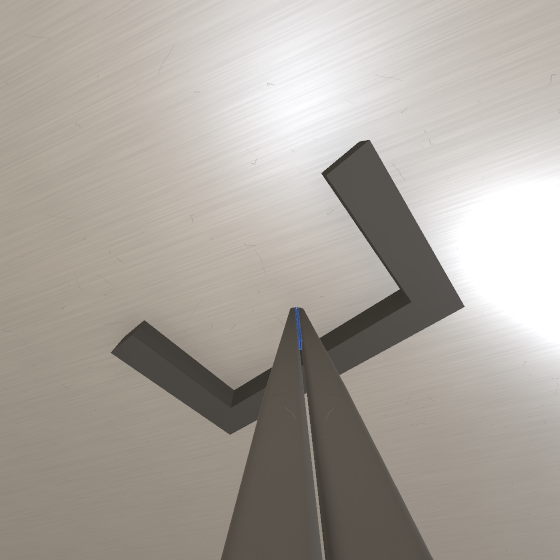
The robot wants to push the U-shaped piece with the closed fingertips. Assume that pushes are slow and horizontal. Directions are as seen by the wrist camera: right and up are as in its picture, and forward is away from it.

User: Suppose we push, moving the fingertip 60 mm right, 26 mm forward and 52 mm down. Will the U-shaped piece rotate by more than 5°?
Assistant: Yes.

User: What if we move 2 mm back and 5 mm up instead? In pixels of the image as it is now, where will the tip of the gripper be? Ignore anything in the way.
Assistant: [296, 301]
